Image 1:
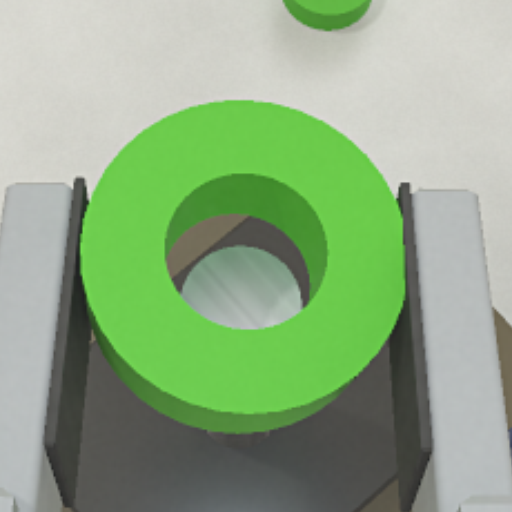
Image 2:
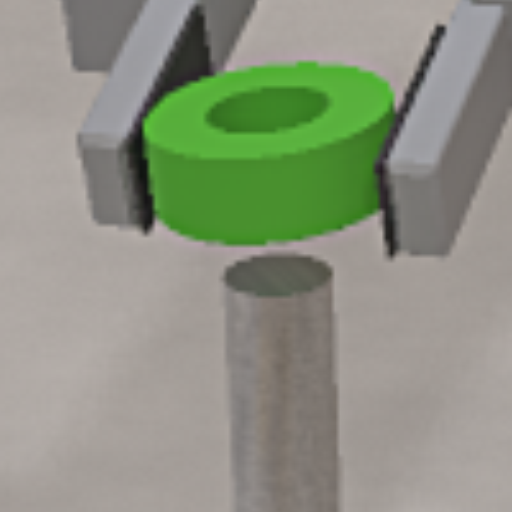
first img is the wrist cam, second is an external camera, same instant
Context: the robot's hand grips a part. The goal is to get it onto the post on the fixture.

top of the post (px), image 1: (240, 304)
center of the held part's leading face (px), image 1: (236, 284)
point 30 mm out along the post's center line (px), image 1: (242, 185)
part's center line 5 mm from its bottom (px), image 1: (241, 265)
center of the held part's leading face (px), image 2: (279, 195)
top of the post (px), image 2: (277, 275)
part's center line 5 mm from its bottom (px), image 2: (273, 147)
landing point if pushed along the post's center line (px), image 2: (282, 273)
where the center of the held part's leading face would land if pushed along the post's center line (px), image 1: (236, 308)
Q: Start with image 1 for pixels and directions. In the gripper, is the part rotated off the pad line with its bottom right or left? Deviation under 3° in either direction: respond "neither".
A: left
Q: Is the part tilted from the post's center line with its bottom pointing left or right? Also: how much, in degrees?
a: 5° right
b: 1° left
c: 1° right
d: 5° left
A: d
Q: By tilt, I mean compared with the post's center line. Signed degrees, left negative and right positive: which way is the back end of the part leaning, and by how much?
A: +5°
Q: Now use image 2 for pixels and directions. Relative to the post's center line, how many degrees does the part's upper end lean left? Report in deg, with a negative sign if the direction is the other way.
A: 5
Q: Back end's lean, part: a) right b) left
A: b
